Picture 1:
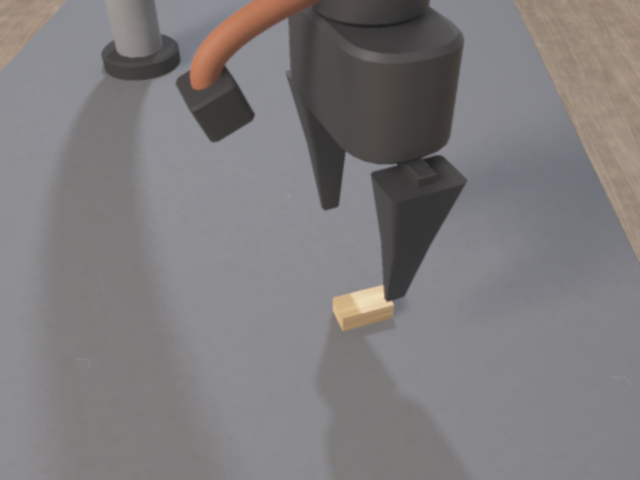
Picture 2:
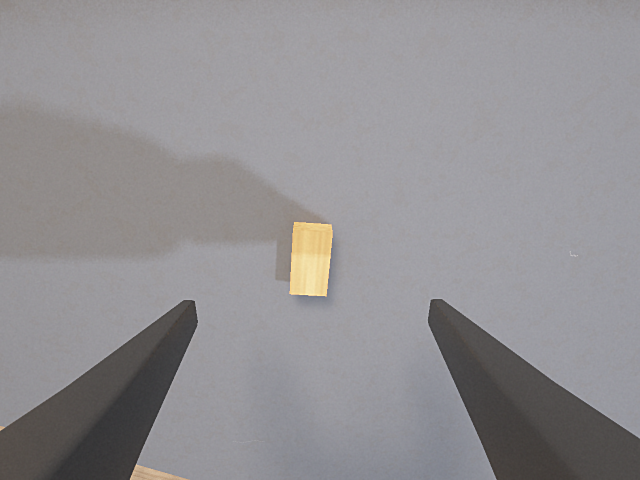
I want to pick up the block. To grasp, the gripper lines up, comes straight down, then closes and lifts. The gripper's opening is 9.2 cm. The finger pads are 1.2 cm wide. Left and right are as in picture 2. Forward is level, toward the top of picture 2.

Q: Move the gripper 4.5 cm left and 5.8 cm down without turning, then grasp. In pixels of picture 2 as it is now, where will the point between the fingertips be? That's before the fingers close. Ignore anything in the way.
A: (232, 252)

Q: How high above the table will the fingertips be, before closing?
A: 0.5 cm

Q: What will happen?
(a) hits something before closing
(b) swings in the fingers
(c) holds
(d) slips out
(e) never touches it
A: a

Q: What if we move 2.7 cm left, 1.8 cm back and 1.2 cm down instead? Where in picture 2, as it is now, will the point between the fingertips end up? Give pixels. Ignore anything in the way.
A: (253, 329)

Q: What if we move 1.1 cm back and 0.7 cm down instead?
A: (313, 323)
